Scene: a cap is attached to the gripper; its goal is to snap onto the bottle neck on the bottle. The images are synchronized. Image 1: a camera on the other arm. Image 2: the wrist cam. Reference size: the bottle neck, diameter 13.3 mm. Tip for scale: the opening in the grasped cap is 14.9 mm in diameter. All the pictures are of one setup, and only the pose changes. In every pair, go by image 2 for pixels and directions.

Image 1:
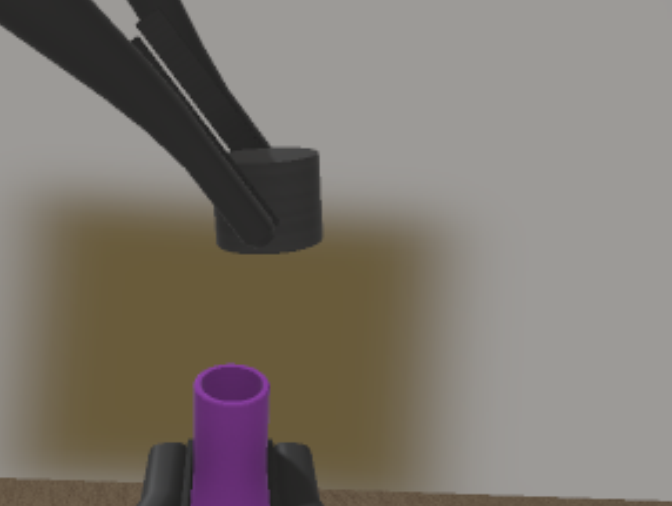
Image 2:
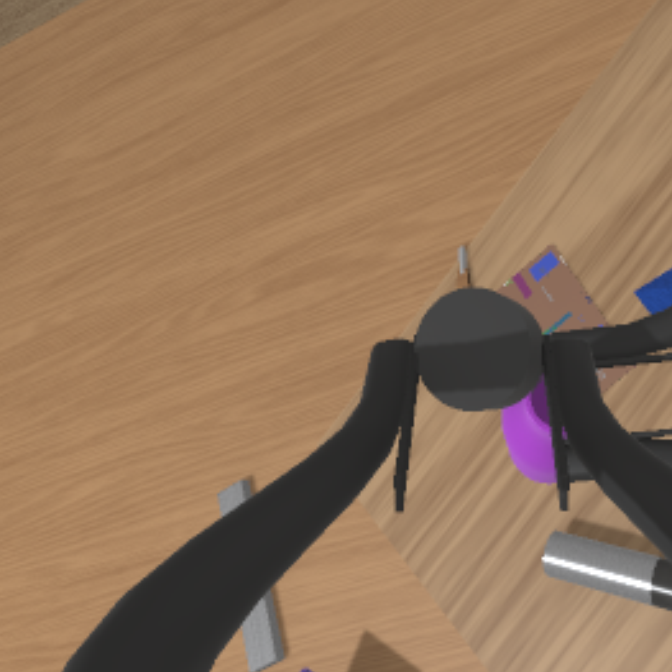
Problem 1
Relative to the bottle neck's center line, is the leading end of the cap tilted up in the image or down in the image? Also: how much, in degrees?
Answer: 6° up
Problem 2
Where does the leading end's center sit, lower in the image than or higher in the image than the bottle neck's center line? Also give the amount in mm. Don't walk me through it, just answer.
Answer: 5 mm higher
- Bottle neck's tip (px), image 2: [558, 397]

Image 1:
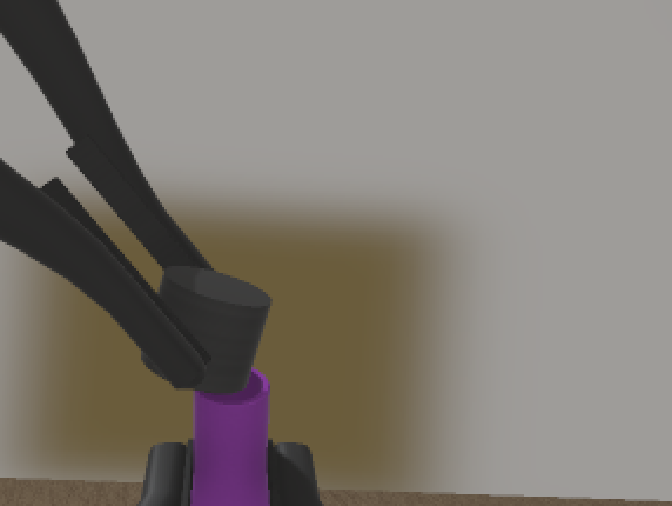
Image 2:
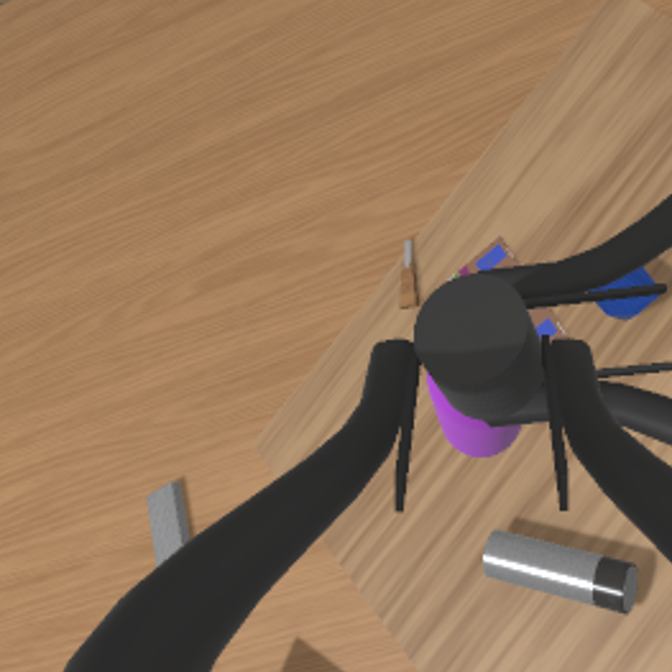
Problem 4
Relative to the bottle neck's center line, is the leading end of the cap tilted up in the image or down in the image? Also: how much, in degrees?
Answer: 14° down
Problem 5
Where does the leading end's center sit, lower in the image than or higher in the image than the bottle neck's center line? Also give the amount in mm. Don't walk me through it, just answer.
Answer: 7 mm lower
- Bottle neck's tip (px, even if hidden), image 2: [481, 331]

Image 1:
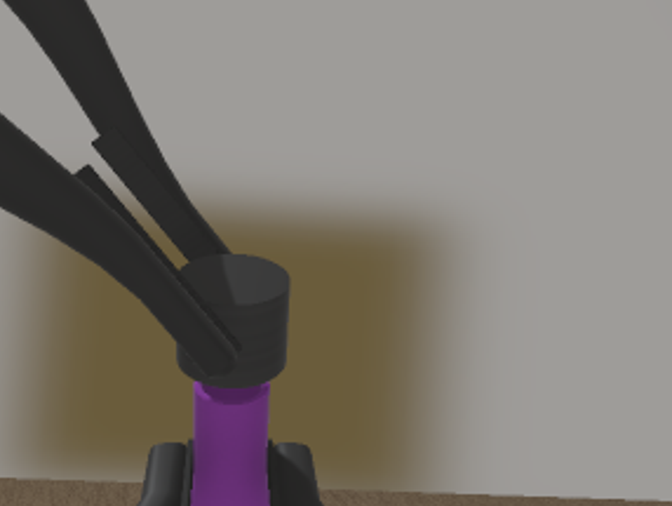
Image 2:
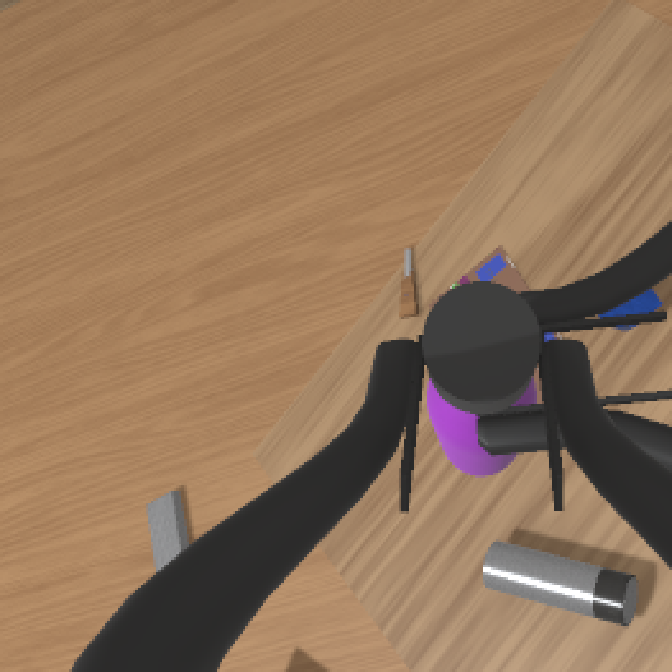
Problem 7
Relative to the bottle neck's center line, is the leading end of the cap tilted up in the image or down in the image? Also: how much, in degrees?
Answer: 0°
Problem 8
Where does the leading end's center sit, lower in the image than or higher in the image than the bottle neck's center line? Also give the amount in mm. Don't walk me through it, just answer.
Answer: 0 mm
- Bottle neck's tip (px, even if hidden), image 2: [481, 360]

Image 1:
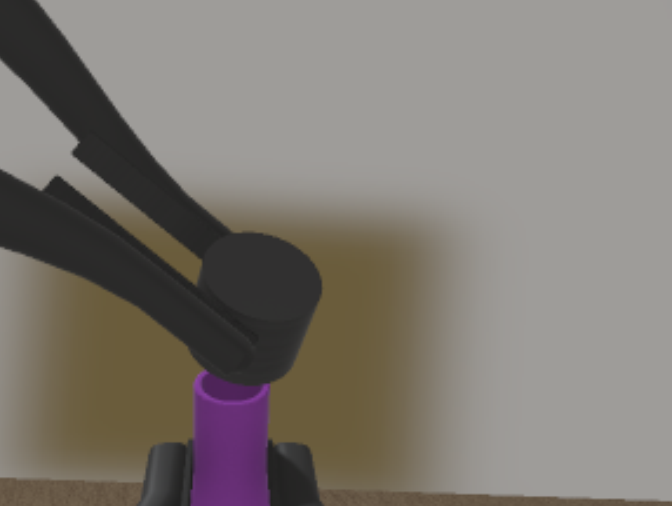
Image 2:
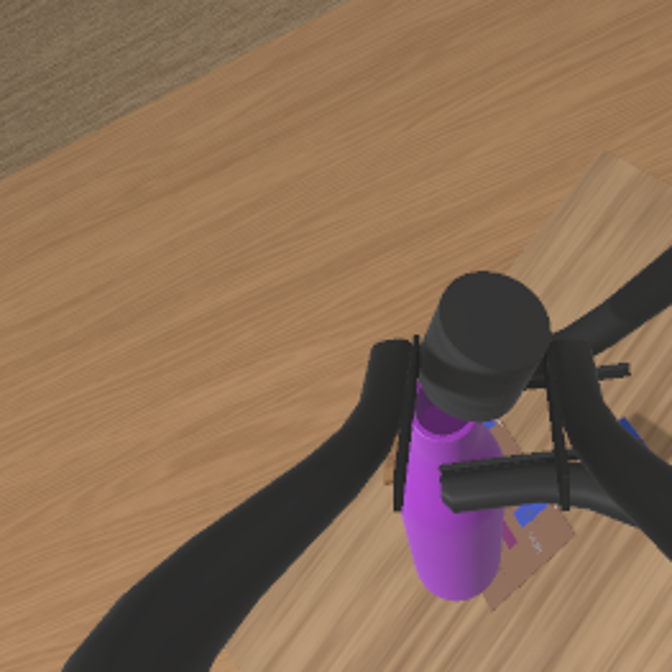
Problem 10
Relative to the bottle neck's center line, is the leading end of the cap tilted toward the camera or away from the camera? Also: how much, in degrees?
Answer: 12° toward
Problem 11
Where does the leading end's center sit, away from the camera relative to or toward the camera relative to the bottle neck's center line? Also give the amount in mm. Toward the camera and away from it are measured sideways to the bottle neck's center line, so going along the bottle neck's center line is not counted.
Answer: 1 mm away
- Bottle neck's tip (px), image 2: [444, 404]
